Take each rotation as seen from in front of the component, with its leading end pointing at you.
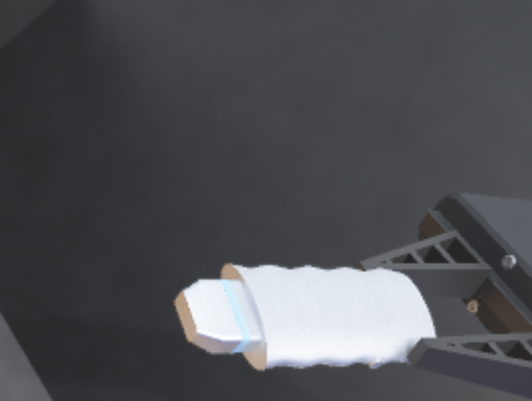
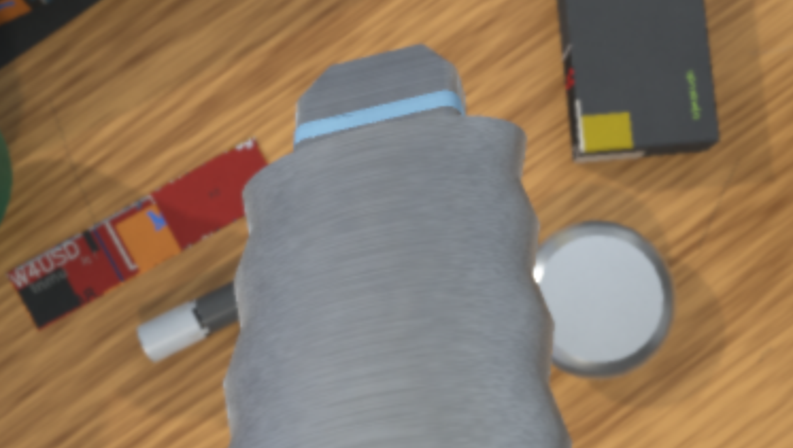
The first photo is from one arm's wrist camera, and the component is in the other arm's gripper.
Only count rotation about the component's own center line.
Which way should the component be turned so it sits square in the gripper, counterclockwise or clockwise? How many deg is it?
15.6° counterclockwise
